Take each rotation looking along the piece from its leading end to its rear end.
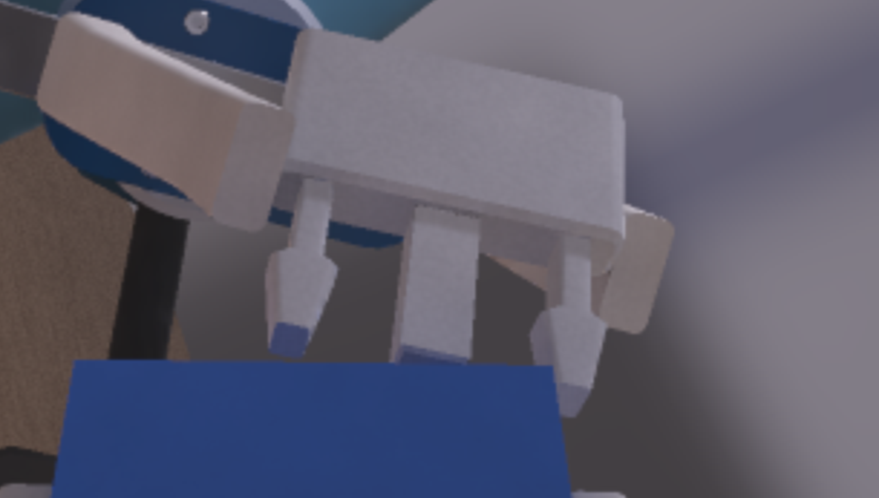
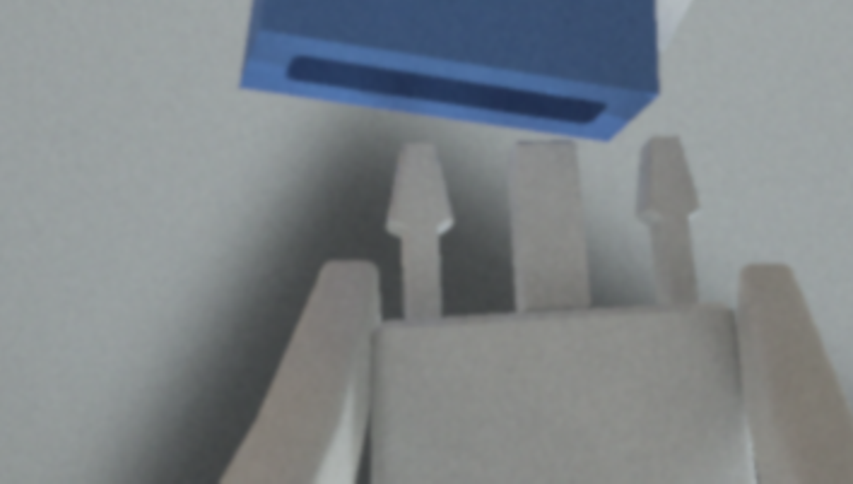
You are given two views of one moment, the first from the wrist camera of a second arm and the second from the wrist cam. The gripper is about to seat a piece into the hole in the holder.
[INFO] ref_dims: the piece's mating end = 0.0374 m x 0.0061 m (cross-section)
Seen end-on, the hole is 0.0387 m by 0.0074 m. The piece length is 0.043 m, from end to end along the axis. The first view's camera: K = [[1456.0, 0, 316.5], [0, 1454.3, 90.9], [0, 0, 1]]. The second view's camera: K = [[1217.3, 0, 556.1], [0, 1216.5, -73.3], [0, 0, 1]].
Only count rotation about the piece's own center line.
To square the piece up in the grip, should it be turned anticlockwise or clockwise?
Clockwise

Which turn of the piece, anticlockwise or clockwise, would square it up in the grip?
Clockwise
